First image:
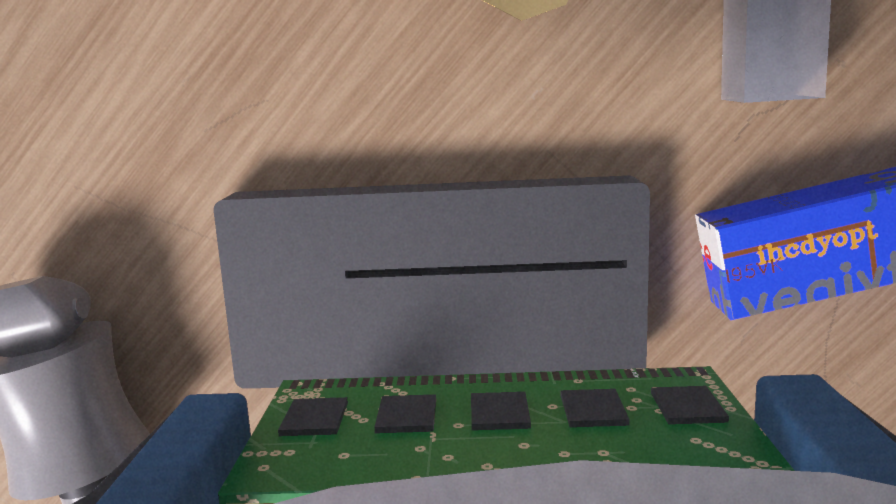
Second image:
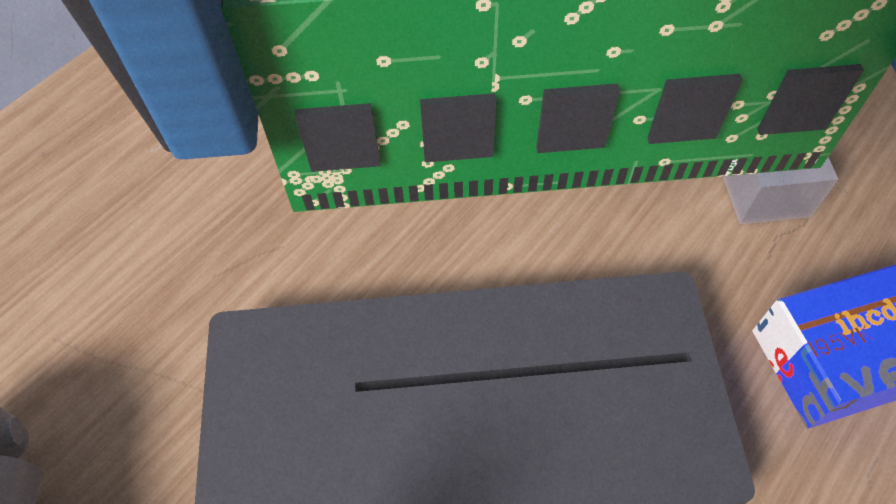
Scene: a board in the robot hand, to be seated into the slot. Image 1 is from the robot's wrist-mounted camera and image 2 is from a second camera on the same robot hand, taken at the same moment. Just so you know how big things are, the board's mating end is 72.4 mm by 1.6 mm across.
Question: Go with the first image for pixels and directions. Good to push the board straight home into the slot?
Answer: Yes. It's lined up and straight, so push it straight in.
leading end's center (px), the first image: (494,377)
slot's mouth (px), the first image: (485,269)
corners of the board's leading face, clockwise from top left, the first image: (292,379), (701,365), (700,374), (292,388)
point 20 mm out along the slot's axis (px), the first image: (487,292)
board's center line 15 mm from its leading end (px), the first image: (498,417)
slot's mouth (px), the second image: (524,371)
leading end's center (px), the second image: (558,185)
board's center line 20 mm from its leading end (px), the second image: (577,83)
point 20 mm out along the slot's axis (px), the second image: (531,333)
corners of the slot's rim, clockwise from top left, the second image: (359,382), (684,352), (687,361), (359,391)
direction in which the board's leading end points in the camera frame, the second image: [0.02, 0.51, 0.86]
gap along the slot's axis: 69 mm
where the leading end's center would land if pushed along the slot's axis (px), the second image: (524,371)
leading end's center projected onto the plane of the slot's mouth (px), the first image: (485,269)

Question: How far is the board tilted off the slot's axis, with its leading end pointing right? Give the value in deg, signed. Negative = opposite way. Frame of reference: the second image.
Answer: 0
